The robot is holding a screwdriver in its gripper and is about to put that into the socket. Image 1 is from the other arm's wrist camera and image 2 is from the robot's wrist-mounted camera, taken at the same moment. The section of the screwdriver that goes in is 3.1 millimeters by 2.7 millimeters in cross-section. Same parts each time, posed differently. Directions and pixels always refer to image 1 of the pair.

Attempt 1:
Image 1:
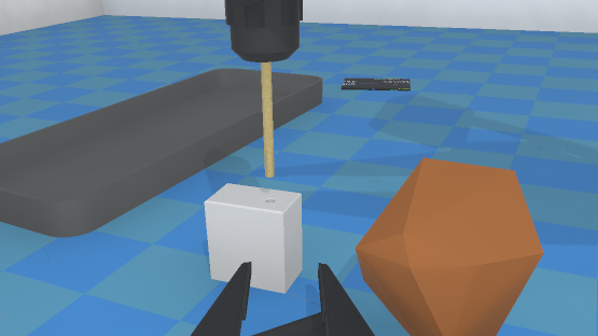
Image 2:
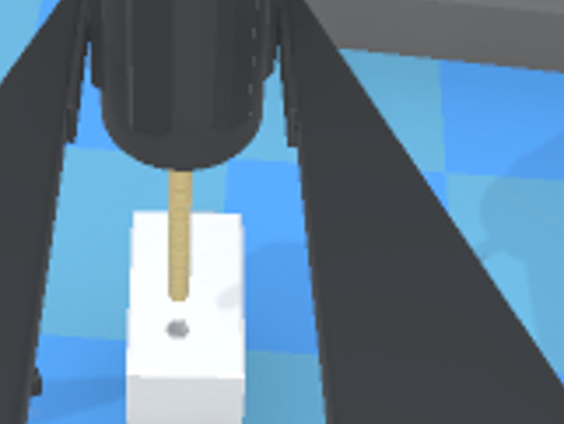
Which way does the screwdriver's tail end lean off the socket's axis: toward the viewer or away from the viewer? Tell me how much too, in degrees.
0.0°
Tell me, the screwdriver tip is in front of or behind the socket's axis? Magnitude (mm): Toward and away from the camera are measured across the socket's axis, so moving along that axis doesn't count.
0.0 mm
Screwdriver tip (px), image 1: (269, 176)
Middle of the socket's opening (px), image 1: (270, 200)
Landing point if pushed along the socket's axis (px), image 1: (270, 200)
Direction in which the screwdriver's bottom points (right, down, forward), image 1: [0.03, 0.88, 0.47]
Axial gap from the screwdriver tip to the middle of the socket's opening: 8.7 mm

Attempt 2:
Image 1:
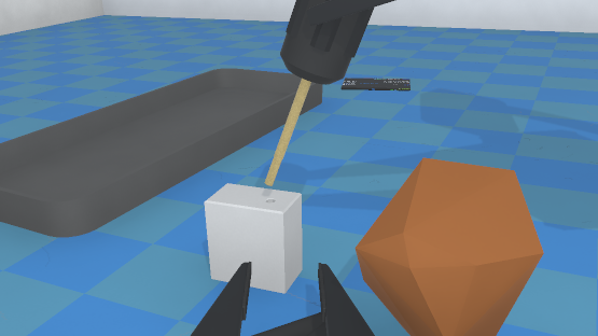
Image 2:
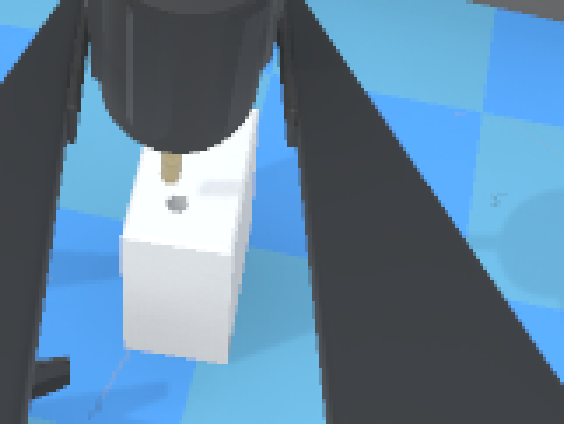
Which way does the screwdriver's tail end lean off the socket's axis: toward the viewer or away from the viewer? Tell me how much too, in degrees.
Toward, 3.8°
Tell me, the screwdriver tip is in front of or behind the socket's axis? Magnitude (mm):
In front, 1.0 mm
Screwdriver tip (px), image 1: (268, 184)
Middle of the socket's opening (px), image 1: (270, 200)
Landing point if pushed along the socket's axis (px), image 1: (269, 201)
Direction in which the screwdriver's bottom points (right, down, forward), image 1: [-0.32, 0.81, 0.49]
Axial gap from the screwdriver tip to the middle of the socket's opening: 6.4 mm

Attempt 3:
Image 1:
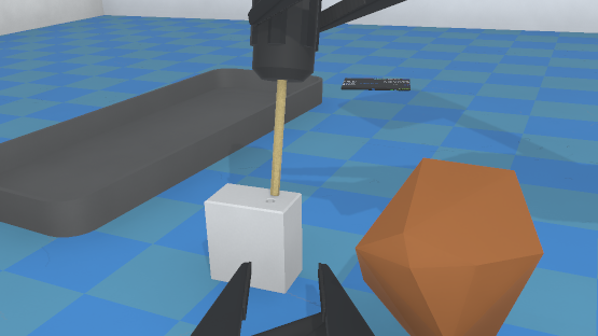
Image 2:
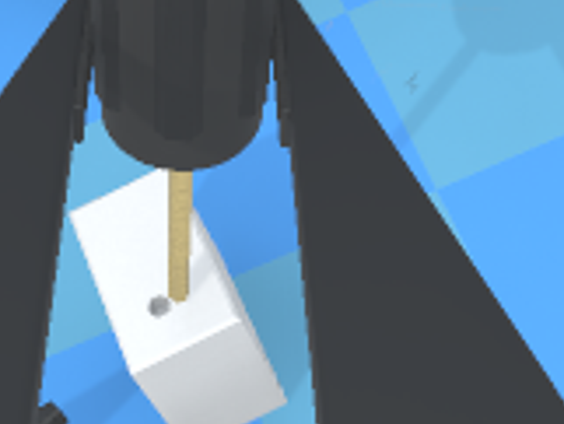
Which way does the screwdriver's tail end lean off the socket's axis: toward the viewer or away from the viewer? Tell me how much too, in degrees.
Away, 17.2°
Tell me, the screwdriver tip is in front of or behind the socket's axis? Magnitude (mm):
Behind, 2.9 mm
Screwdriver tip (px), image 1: (274, 195)
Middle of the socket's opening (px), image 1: (270, 200)
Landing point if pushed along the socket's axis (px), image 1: (274, 196)
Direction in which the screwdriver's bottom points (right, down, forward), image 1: [-0.06, 0.98, 0.18]
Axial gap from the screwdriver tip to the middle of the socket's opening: 0.6 mm

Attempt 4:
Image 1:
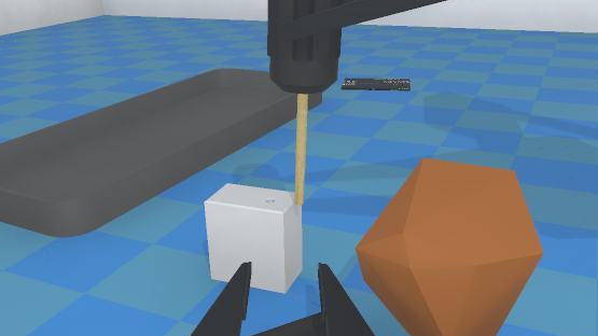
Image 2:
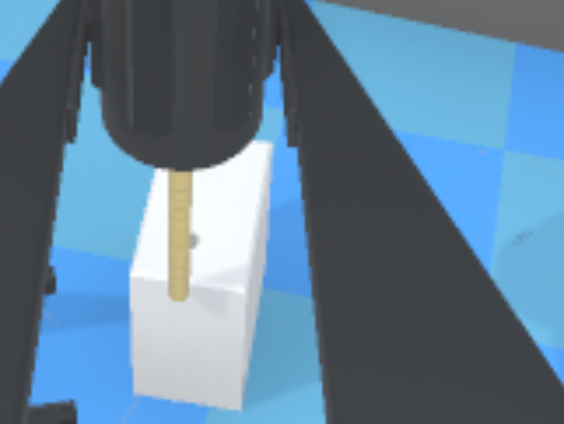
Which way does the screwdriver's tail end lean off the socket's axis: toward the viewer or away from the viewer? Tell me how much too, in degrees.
0.0°
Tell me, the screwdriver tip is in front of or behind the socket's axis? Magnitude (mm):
In front, 3.5 mm
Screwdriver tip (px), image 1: (299, 203)
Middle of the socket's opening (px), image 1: (270, 200)
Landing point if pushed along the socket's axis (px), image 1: (299, 204)
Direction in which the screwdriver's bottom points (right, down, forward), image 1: [-0.01, 0.88, 0.47]
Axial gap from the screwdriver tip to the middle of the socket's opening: 0.2 mm
